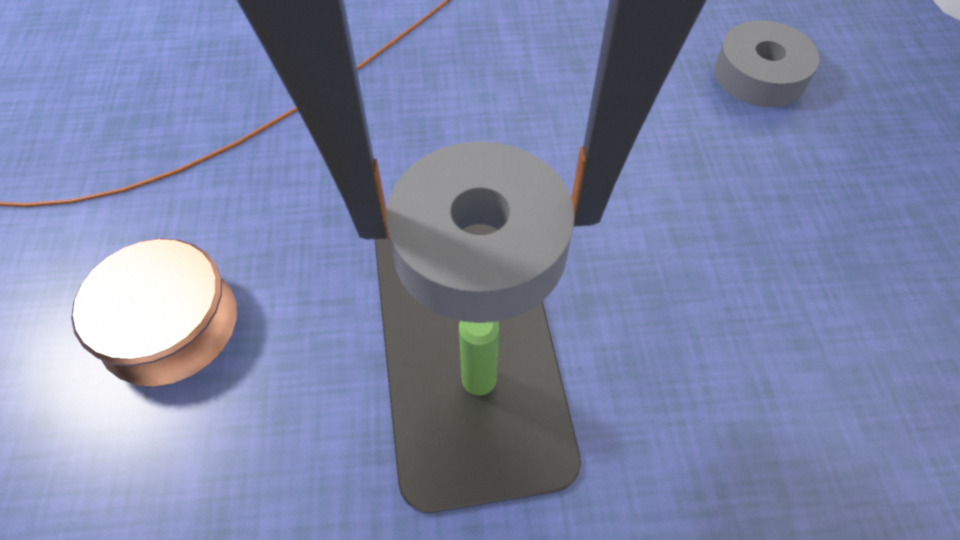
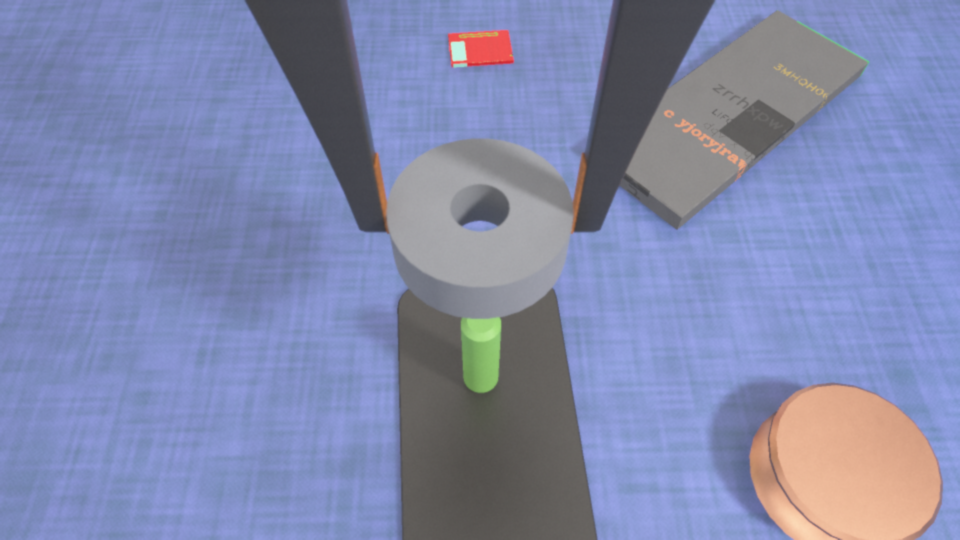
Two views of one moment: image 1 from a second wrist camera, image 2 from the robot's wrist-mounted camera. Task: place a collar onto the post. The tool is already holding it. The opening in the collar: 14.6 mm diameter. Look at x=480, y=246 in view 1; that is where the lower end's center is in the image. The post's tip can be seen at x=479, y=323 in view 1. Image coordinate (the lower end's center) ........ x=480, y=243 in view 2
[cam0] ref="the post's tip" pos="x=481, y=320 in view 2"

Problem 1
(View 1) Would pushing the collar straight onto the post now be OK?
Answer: Yes. It's lined up and straight, so slide it straight on.
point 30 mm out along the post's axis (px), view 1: x=478, y=272
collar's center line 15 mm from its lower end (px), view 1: x=480, y=211
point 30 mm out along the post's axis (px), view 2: x=481, y=269
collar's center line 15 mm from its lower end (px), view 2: x=480, y=208
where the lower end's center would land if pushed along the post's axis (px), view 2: x=480, y=320
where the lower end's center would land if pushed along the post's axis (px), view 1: x=480, y=323
